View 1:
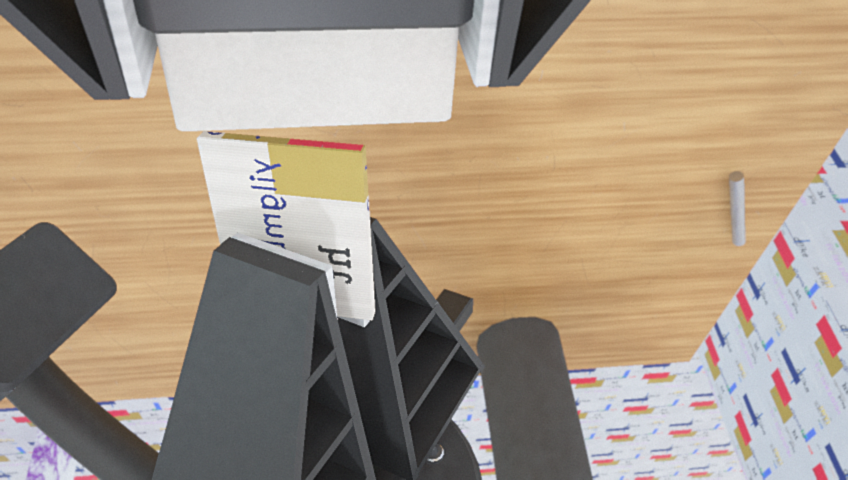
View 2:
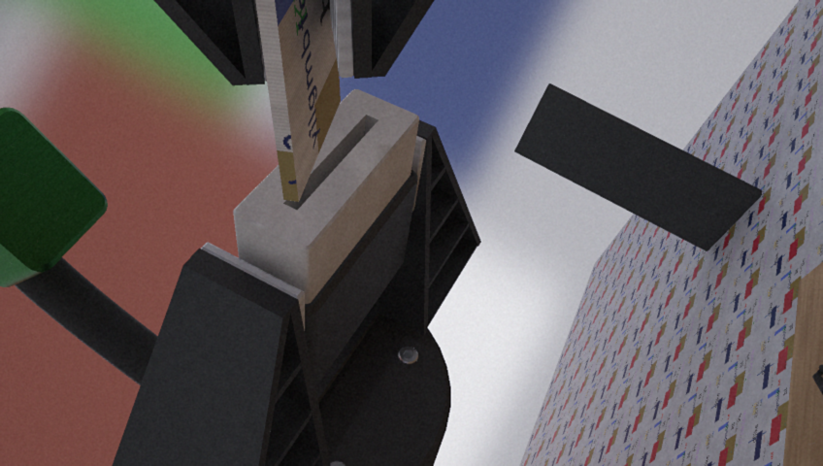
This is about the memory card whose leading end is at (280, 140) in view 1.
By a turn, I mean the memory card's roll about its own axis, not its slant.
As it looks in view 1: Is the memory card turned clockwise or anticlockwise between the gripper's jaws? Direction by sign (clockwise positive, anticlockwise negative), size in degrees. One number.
-18
